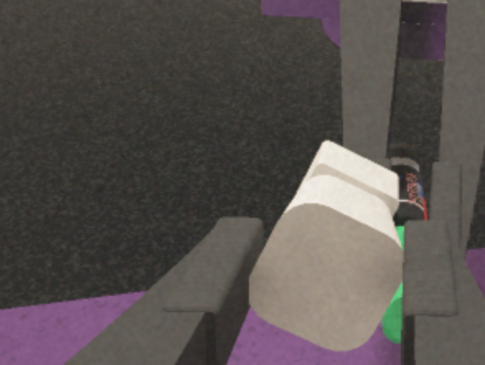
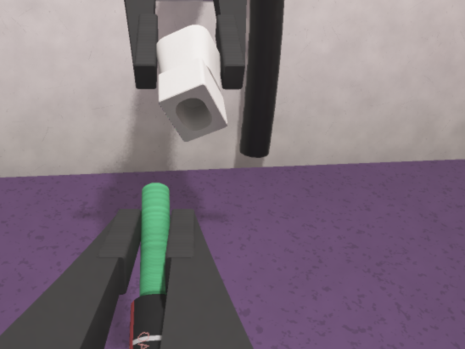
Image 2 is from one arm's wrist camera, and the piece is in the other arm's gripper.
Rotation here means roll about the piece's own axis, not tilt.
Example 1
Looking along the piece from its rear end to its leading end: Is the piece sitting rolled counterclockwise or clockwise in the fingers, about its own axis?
Clockwise

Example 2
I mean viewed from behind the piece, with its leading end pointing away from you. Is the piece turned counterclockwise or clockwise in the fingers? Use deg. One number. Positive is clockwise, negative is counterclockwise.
27

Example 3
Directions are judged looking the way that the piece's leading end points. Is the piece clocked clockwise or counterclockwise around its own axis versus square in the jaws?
Clockwise
